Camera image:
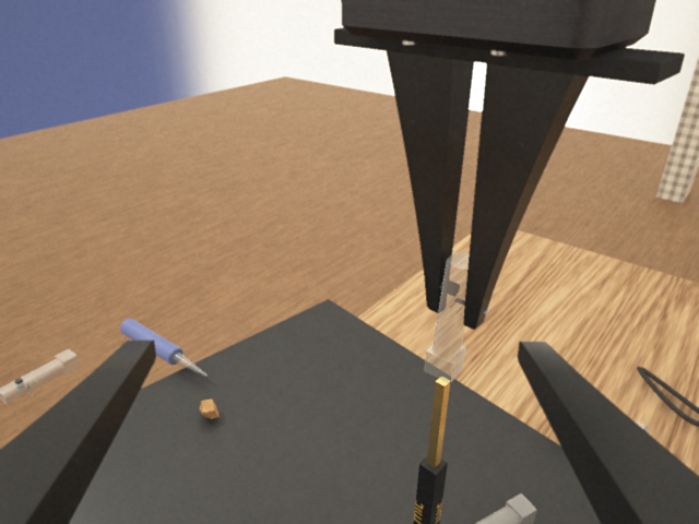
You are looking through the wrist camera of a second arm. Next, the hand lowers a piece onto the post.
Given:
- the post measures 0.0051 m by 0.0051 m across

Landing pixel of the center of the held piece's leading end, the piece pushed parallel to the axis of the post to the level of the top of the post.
[441, 385]
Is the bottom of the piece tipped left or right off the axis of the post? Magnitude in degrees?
3 deg left
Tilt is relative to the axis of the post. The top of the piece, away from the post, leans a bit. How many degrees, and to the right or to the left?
3° to the right
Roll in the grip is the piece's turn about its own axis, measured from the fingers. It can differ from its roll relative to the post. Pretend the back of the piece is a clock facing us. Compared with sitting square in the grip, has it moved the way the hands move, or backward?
It has moved backward, 7°.
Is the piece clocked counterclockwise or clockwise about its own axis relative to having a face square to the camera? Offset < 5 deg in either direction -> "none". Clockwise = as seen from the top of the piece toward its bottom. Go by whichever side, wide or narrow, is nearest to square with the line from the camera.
clockwise
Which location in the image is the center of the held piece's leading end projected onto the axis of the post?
[445, 365]
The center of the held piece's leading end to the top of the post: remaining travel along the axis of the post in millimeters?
10 mm
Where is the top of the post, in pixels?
[443, 381]
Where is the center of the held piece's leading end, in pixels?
[442, 369]
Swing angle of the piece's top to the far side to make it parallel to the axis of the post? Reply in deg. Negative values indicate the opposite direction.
1
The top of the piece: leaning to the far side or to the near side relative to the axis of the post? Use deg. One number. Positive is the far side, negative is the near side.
-1
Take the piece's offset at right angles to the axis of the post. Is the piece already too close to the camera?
Yes
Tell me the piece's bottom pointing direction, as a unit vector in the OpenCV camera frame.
[-0.05, 0.85, 0.52]
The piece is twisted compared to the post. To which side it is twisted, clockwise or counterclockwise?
Counterclockwise
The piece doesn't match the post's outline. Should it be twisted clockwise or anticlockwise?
clockwise
